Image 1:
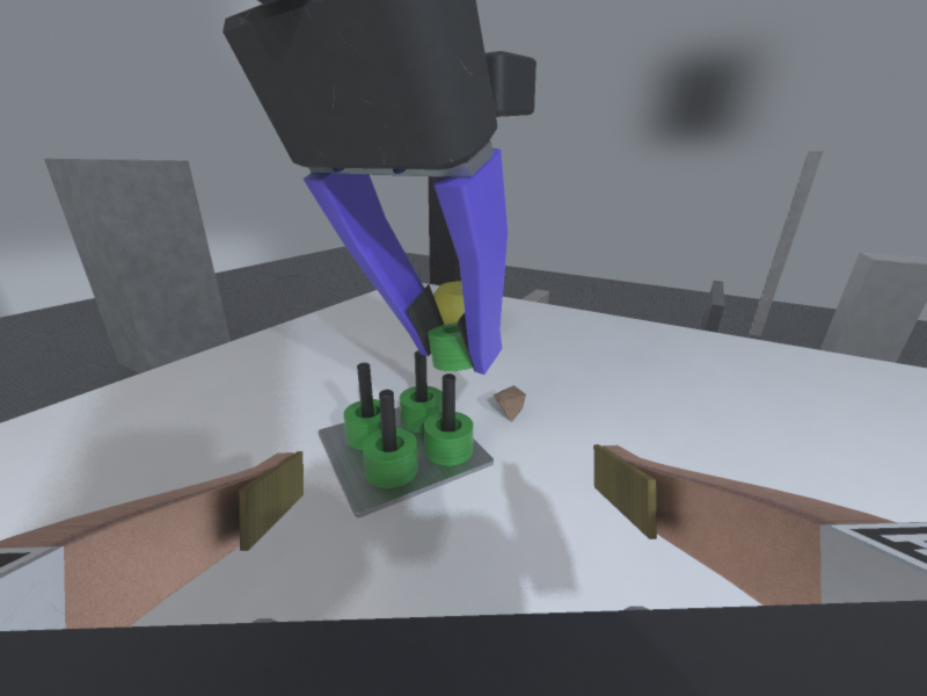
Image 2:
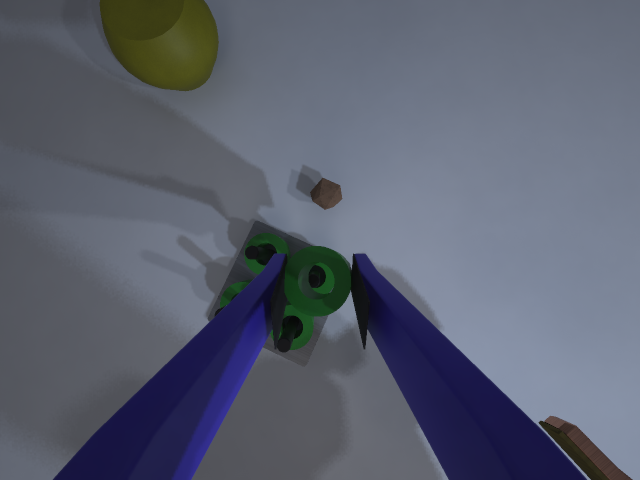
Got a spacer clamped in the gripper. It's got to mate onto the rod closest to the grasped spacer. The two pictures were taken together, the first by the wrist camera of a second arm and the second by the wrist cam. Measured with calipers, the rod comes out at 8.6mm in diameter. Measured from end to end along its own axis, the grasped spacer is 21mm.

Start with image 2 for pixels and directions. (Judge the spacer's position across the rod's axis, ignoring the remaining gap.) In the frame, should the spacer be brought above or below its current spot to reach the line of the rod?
Below

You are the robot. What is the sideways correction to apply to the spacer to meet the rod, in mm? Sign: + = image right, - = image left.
-6.2 mm

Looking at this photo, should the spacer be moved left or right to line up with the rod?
It should be moved left.

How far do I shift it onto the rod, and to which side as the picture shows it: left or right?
6.2 mm to the left

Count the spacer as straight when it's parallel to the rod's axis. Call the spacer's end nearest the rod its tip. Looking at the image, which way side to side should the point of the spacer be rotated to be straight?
Left

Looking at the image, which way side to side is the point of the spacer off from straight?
Right
